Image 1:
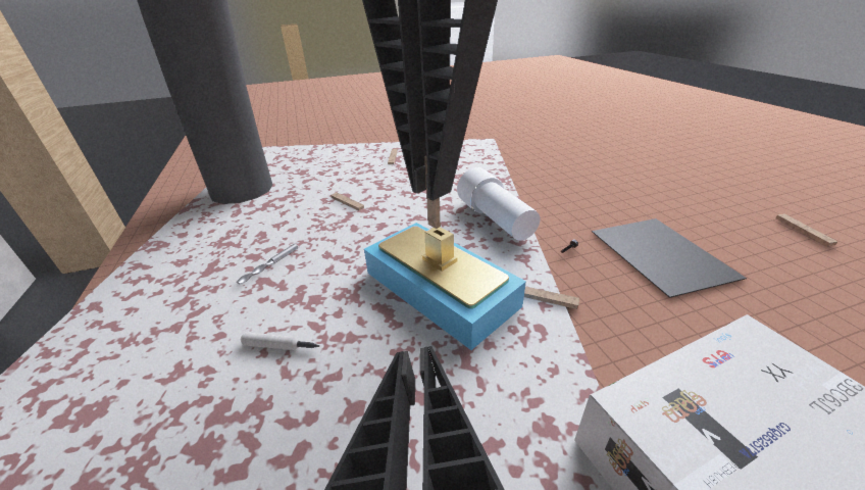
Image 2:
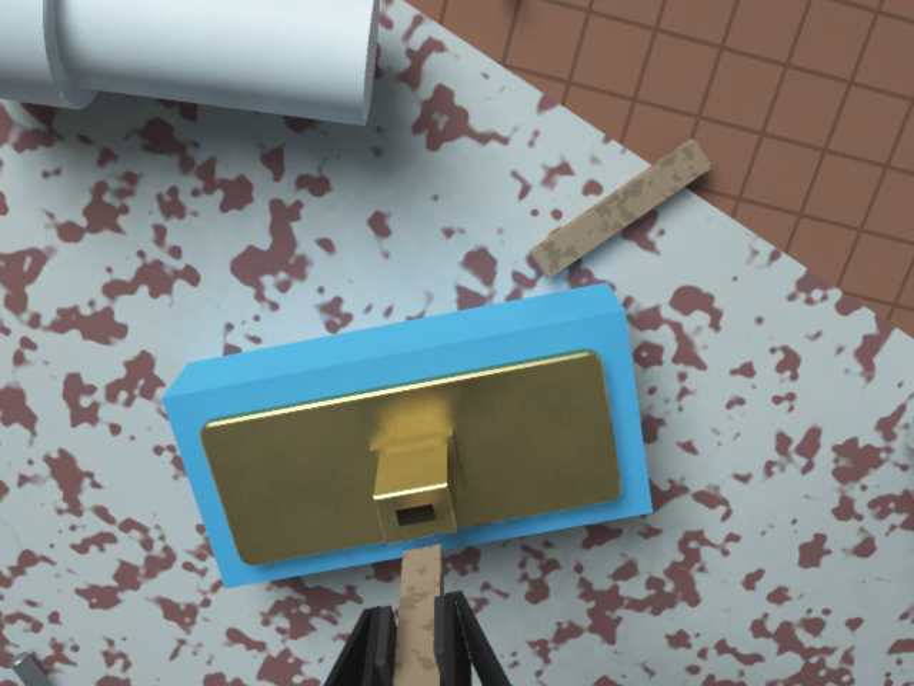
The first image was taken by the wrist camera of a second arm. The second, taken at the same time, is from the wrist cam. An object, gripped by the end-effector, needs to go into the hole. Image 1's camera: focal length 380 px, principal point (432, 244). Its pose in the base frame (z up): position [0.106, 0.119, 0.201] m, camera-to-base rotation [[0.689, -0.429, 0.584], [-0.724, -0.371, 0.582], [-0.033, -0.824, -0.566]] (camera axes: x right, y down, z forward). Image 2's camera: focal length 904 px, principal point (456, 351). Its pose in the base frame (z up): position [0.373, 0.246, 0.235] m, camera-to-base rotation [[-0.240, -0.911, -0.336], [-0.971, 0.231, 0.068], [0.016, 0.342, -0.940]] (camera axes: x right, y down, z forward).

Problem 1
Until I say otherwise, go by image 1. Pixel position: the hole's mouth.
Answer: (439, 232)
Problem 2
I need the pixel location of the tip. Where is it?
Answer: (434, 226)
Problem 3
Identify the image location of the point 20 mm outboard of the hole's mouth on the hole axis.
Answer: (438, 208)
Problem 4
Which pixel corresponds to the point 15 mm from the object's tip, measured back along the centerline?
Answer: (433, 207)
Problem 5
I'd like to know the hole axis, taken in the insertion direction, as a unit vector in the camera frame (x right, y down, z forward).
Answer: [0.03, 0.82, 0.57]
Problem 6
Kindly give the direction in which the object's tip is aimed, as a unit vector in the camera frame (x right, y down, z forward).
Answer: [0.03, 0.82, 0.57]
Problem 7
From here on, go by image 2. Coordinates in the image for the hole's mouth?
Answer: (415, 515)
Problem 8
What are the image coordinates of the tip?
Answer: (423, 554)
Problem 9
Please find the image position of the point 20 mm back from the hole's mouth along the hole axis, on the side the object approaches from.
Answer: (413, 564)
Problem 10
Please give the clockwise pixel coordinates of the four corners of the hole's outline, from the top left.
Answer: (395, 510), (432, 503), (436, 519), (399, 526)
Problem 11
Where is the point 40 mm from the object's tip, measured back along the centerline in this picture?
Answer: (419, 676)
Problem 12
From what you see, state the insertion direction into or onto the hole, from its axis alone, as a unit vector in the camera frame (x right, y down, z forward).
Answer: [-0.02, -0.34, 0.94]
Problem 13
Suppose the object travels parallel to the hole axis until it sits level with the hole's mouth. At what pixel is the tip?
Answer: (424, 534)
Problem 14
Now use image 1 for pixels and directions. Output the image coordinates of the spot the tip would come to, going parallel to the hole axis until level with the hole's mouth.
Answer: (434, 236)
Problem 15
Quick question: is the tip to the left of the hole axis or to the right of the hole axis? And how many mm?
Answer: left, 3.3 mm
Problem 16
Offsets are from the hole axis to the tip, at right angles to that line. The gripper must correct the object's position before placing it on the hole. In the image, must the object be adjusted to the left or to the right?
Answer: To the right
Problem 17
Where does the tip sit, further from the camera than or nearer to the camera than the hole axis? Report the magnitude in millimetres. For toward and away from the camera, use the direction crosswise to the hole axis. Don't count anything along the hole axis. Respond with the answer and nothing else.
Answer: nearer, 4.3 mm
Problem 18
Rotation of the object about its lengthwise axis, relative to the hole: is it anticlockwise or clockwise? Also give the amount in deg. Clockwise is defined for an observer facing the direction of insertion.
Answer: anticlockwise, 1°
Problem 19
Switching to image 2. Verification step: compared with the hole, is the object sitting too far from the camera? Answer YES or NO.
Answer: YES
